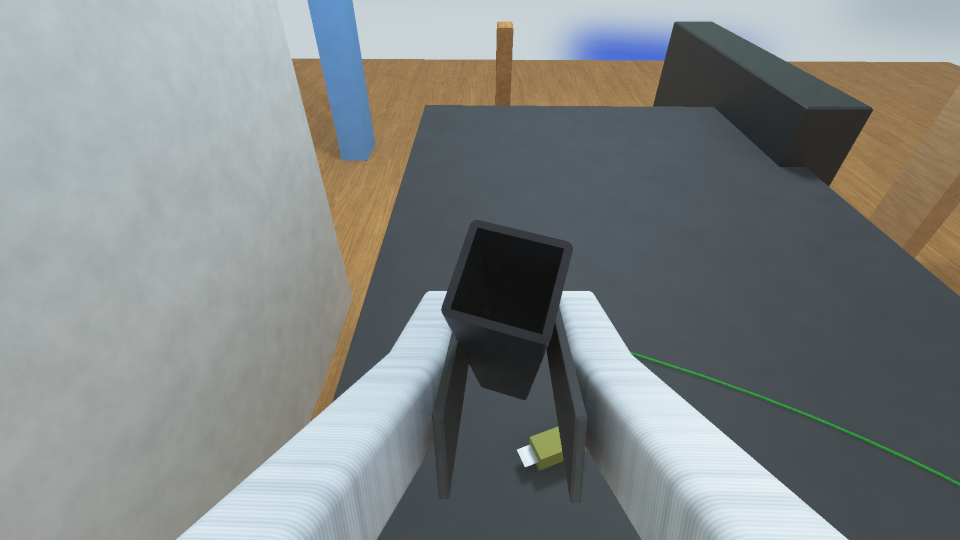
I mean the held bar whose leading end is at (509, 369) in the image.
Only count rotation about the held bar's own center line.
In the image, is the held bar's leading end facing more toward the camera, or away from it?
Away
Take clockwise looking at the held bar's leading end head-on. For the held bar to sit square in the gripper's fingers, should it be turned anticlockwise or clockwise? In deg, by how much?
Clockwise, 16 degrees
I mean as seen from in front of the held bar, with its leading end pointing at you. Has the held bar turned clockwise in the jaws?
No
